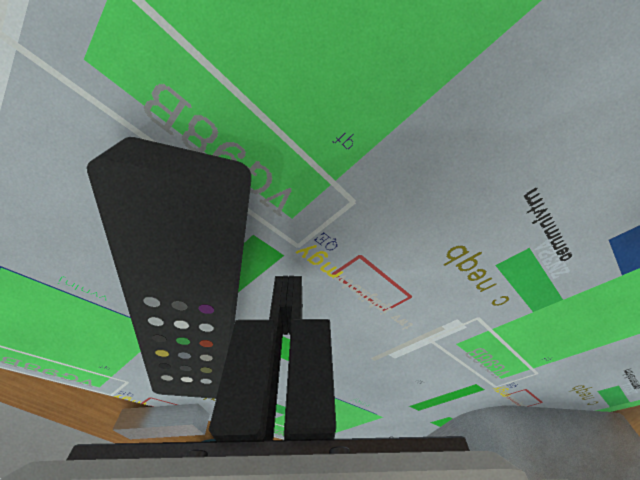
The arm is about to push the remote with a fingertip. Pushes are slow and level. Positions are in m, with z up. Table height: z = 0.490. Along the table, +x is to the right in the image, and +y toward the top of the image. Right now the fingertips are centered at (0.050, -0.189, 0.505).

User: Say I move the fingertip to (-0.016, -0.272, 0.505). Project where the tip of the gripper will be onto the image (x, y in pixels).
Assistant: (199, 373)

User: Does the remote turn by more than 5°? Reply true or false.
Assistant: true
